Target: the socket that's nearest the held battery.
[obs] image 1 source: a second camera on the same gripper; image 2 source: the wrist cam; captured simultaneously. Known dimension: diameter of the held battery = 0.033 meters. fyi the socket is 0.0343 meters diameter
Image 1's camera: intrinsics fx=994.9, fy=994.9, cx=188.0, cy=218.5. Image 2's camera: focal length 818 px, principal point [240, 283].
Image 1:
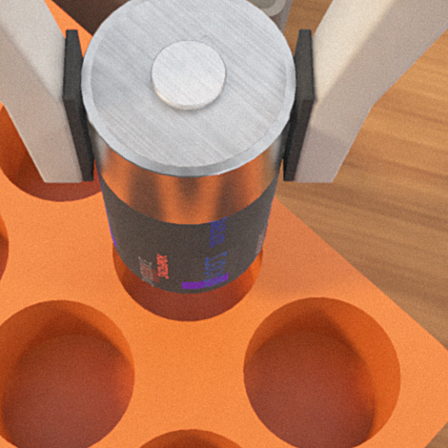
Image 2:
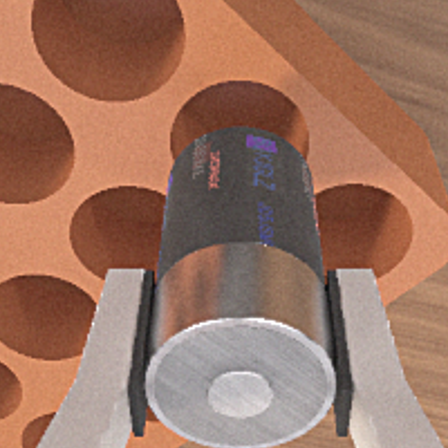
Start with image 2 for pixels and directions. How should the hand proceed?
It's lined up and straight, so guide it straight in.
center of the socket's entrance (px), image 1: [187, 248]
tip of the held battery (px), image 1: [188, 218]
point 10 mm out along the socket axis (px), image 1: [187, 233]
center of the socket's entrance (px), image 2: [239, 144]
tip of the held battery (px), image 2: [240, 190]
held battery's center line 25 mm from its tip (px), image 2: [240, 258]
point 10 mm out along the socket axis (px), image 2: [239, 166]
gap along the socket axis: 20 mm
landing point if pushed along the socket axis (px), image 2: [240, 145]
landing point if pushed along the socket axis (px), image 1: [188, 249]
